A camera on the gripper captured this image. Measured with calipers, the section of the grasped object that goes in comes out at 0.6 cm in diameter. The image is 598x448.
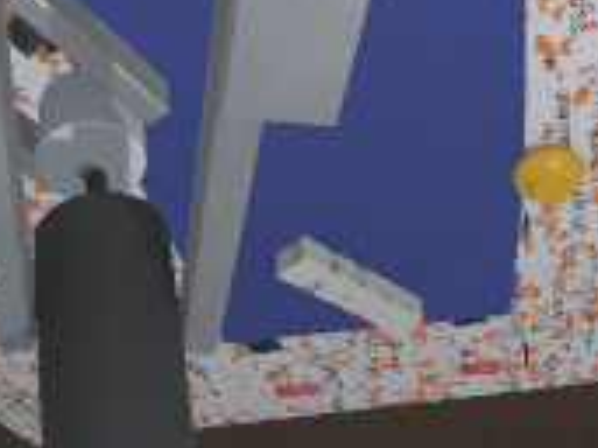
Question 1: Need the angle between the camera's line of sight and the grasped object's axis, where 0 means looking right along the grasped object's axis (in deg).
42°
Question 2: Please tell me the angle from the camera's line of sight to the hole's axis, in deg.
43°
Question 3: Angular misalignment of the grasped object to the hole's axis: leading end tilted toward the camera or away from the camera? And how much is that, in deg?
away, 1°
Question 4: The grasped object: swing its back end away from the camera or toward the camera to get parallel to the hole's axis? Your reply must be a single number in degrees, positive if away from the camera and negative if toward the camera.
1
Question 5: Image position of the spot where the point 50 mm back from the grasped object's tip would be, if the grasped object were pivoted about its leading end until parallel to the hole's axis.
(95, 329)
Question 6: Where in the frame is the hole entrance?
(88, 172)
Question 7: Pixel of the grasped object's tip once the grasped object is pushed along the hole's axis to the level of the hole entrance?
(95, 163)
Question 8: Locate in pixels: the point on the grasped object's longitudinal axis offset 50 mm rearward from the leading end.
(108, 326)
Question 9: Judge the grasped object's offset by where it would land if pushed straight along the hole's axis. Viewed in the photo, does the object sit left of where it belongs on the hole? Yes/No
No
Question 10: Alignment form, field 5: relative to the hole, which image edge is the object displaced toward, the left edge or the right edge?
Right edge
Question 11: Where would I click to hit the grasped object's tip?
(95, 176)
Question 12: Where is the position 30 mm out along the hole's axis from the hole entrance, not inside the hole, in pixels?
(88, 255)
